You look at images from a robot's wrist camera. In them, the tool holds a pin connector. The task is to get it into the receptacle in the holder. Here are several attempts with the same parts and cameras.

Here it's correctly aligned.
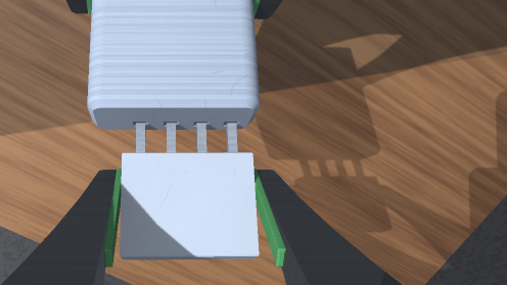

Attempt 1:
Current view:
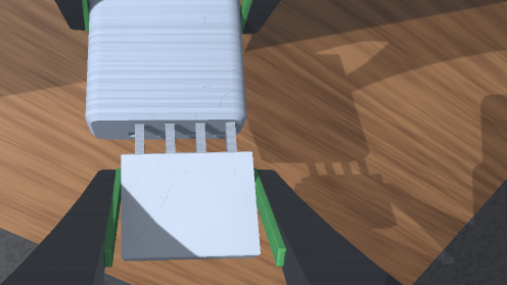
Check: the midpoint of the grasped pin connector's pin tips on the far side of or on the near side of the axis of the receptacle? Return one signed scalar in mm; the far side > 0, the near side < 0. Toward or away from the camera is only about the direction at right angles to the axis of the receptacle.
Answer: -9.3
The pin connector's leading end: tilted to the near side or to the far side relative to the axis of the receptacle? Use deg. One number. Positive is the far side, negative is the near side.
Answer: 0
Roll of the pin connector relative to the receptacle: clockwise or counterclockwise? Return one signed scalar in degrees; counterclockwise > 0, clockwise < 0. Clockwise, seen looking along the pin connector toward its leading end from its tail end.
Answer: 0
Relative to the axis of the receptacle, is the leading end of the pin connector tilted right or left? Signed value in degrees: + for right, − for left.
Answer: -1
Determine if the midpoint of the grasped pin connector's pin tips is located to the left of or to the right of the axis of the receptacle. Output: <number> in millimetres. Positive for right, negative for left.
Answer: 1.8

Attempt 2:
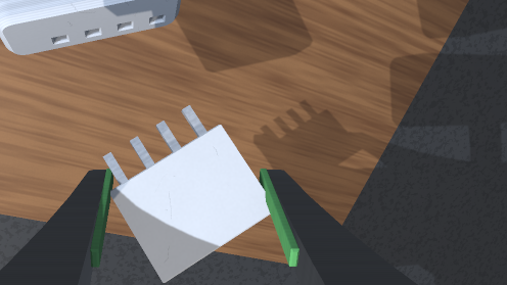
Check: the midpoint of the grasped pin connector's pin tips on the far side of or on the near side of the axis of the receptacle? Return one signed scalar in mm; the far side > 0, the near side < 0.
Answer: 14.9
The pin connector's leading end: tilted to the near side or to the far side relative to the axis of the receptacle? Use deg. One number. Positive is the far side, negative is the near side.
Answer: -1
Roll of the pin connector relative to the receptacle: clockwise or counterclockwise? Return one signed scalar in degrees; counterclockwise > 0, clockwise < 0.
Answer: 2
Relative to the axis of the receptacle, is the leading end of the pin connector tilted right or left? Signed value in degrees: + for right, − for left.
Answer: -18
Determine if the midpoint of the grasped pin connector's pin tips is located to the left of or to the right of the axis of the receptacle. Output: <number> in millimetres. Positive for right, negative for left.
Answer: 2.9

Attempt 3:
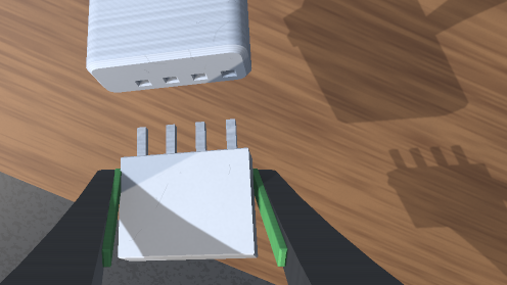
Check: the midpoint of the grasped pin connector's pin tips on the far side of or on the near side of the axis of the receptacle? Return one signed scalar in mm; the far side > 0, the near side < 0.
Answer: -0.3
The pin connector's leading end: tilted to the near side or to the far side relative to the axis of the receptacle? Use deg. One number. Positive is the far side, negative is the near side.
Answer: 0
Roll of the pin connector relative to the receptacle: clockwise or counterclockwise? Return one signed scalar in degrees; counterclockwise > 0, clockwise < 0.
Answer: 0
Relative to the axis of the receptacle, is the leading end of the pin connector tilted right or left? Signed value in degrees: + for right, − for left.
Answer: 0
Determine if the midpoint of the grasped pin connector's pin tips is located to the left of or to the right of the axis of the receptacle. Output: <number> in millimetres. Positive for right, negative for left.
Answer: 0.0
